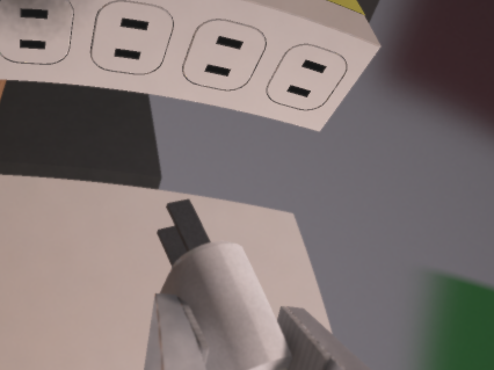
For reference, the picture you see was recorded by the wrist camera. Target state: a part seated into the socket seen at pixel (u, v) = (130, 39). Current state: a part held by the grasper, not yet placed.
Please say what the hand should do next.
Tilt the part's back end 21° left and 4° toward the camera, pivoting on its tip. Turn it 3° clockwise, as seen from its back end. Shift the part 10 mm left and 13 mm toward the camera. Then slide it straight in.

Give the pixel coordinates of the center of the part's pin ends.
(171, 215)

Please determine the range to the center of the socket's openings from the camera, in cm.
16.9 cm

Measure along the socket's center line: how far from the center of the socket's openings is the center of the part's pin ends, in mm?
63 mm

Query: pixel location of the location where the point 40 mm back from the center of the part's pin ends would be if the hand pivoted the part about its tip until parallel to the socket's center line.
(176, 359)

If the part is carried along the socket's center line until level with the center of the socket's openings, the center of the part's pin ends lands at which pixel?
(162, 67)
